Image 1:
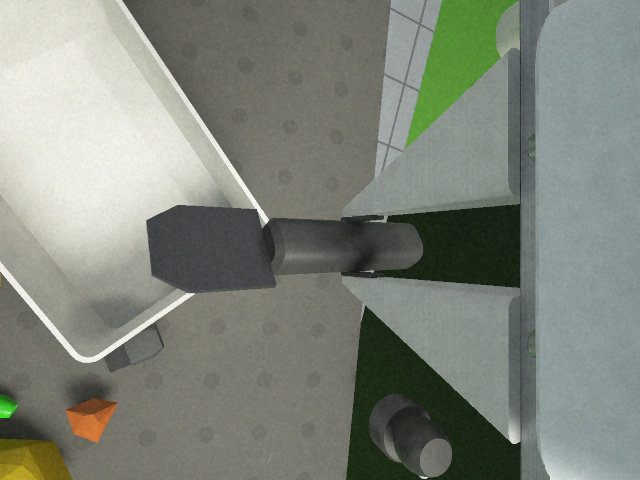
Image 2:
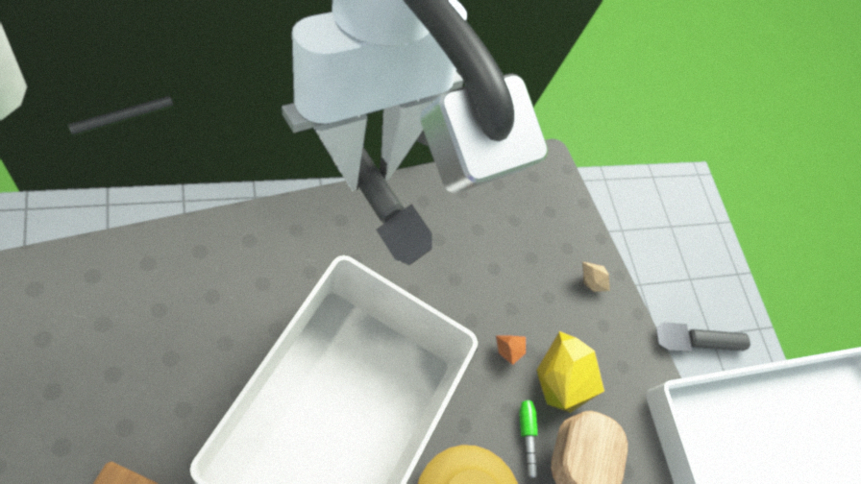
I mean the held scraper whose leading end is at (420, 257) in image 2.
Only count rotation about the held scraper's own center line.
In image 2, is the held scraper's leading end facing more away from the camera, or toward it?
toward

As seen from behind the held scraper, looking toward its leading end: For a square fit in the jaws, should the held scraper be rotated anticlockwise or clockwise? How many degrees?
anticlockwise, 30.2 degrees
